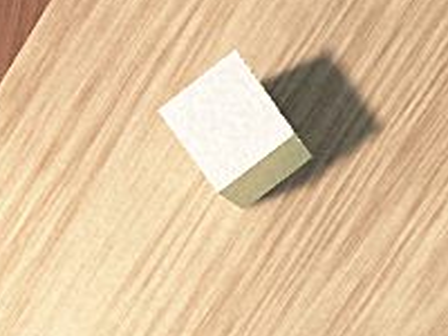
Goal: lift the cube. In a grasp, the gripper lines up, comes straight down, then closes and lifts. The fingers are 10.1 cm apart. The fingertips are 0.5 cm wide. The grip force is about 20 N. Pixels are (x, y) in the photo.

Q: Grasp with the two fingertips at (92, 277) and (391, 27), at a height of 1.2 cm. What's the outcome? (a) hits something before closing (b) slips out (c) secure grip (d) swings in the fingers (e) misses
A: c
